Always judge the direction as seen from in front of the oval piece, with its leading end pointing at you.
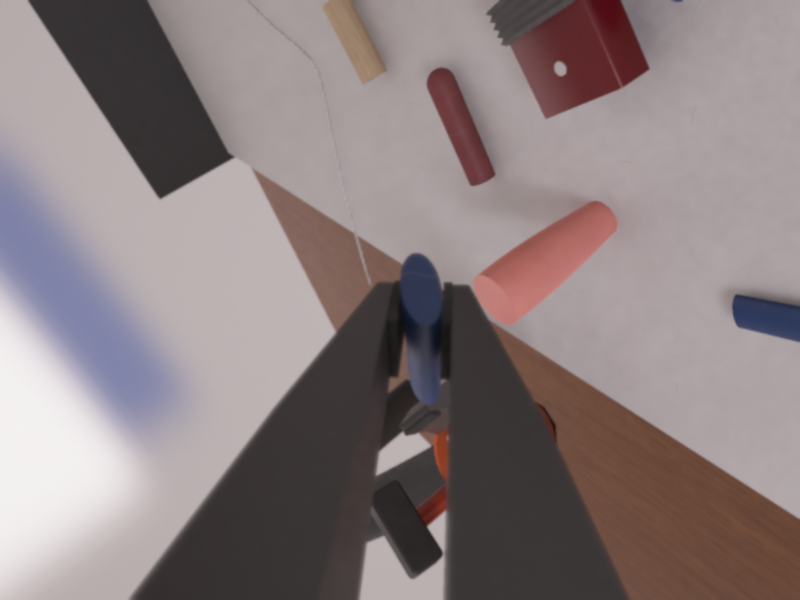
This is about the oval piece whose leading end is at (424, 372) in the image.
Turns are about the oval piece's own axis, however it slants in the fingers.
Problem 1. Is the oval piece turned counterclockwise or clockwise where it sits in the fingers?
clockwise

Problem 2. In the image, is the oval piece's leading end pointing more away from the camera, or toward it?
away
